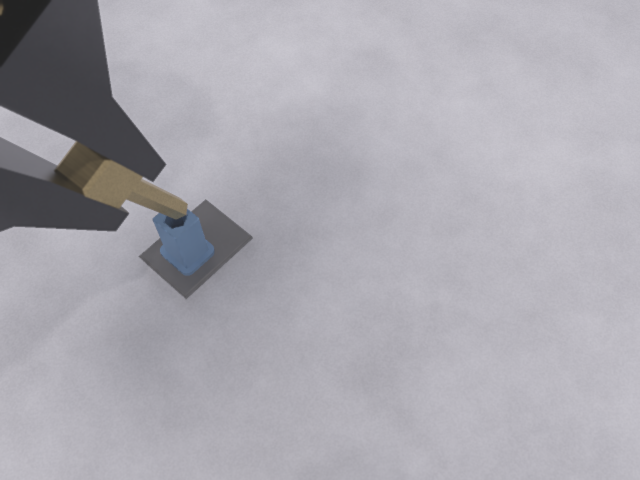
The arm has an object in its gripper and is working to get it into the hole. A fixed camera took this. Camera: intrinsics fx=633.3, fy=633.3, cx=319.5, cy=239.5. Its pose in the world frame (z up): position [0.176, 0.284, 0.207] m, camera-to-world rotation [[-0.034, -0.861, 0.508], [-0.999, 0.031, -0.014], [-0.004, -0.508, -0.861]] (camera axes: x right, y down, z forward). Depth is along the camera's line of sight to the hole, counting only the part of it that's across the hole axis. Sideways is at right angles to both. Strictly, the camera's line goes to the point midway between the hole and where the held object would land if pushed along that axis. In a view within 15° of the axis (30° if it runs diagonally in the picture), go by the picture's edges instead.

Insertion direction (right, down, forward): [0.00, 0.51, 0.86]

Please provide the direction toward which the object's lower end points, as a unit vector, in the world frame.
[0.40, -0.15, -0.90]
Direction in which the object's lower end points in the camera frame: [0.14, 0.11, 0.98]

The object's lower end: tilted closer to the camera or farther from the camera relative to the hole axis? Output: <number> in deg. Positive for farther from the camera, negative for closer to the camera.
+19.3

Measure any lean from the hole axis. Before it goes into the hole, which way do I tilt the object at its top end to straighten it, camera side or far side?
Far side

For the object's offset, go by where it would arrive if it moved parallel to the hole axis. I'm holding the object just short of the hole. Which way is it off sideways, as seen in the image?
Right.

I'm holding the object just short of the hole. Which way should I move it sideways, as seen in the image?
Left.
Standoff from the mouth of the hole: 6 mm

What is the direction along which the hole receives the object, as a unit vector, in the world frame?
[0.00, 0.00, -1.00]

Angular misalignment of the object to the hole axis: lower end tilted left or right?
Right
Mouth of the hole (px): (175, 218)
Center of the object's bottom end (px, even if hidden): (178, 208)
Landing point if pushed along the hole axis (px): (182, 219)
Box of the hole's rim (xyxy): [164, 209, 186, 227]

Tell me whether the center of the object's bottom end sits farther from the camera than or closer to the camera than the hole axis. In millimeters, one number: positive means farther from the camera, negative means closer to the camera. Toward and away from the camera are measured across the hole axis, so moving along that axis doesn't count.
-1

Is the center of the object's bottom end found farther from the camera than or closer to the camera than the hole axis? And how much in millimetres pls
Closer, 1 mm
